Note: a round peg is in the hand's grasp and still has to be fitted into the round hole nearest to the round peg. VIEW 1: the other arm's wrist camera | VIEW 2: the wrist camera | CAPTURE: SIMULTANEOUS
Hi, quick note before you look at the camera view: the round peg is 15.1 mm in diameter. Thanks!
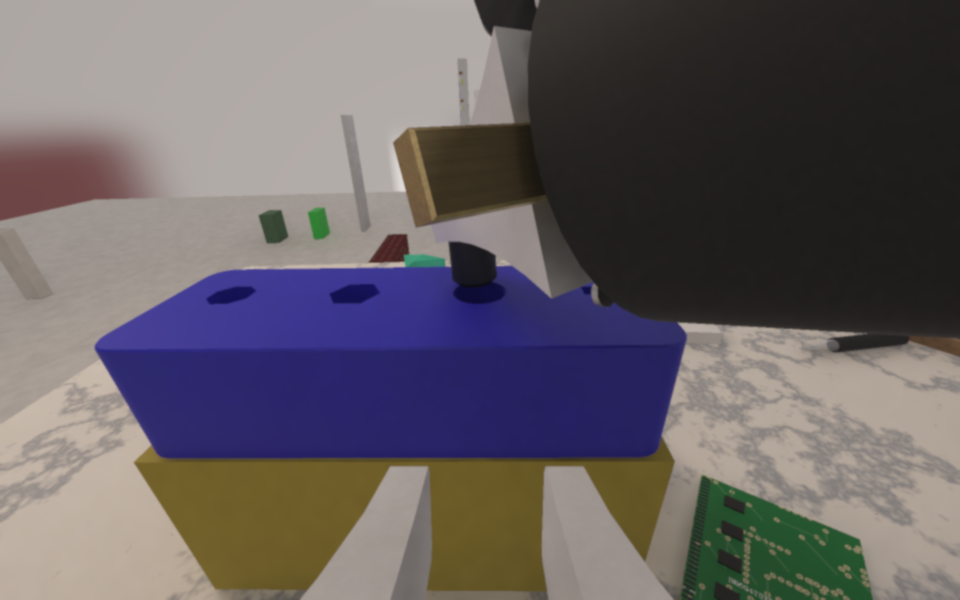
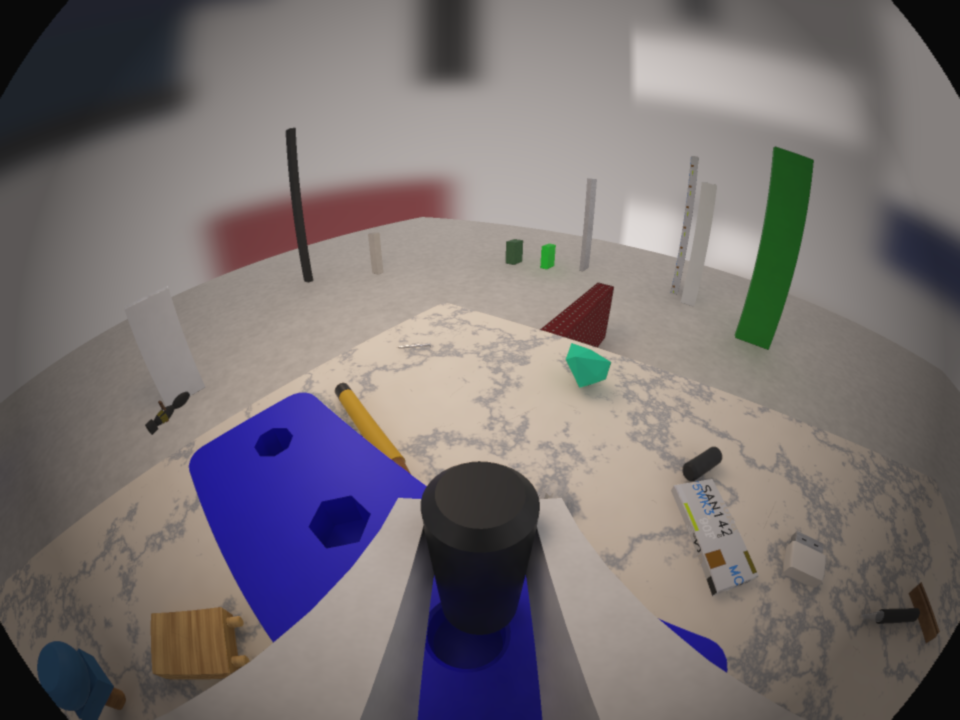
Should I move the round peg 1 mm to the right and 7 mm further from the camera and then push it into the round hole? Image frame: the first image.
No. That move goes the wrong way. Tilt the round peg's back end 3° to the right and 4° nearer to the camera, pivoting on its leading end. Shift the round peg 1 mm to the right and 7 mm nearer to the camera. Then guide it straight in.
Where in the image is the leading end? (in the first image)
(475, 282)
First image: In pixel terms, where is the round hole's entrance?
(479, 291)
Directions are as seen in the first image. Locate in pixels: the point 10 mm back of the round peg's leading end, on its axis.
(472, 253)
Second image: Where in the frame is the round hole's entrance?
(466, 632)
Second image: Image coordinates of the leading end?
(479, 604)
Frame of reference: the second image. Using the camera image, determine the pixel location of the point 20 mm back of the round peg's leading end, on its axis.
(479, 560)
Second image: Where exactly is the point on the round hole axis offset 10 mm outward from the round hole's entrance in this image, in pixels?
(464, 621)
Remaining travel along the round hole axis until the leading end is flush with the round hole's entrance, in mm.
1 mm
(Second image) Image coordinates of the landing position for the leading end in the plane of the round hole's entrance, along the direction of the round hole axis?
(479, 605)
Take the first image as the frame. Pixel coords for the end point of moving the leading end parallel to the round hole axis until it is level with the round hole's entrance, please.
(475, 283)
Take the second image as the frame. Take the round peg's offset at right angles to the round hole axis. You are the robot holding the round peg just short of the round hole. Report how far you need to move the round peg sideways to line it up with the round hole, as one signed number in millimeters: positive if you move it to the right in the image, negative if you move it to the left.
-3 mm
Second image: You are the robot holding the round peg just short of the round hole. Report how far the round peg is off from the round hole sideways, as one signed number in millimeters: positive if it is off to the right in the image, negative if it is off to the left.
+3 mm
